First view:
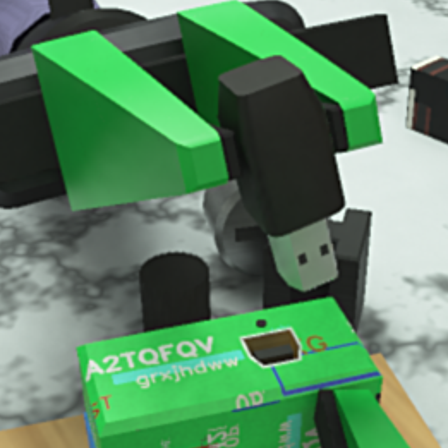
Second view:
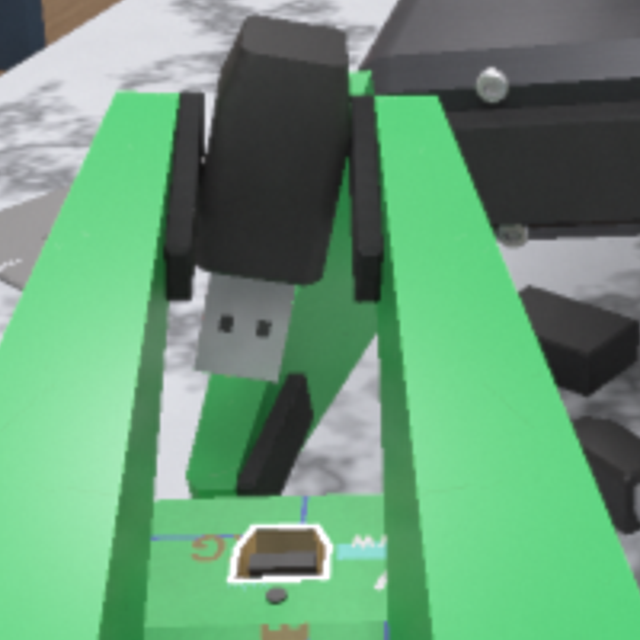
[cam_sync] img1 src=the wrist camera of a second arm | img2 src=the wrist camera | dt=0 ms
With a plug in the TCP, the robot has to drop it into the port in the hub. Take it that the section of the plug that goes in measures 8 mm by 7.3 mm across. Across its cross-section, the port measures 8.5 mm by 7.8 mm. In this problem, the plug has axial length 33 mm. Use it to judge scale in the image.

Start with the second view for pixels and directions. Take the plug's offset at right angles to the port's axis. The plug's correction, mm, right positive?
3.1 mm

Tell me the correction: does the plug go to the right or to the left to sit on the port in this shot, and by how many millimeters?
To the right, 3.1 millimeters

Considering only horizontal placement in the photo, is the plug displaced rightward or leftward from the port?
It's displaced leftward.

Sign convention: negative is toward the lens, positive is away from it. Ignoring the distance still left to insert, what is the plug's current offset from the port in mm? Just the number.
6.0

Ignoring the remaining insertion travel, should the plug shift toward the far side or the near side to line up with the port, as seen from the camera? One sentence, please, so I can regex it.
It should shift toward the near side.

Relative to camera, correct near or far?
Near

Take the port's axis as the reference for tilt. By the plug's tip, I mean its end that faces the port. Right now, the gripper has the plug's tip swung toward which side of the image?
Left

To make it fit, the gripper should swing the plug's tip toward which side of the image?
Right

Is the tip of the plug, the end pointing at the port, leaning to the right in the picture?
No

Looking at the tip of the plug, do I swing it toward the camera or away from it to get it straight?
Toward

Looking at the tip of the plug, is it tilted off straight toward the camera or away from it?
Away
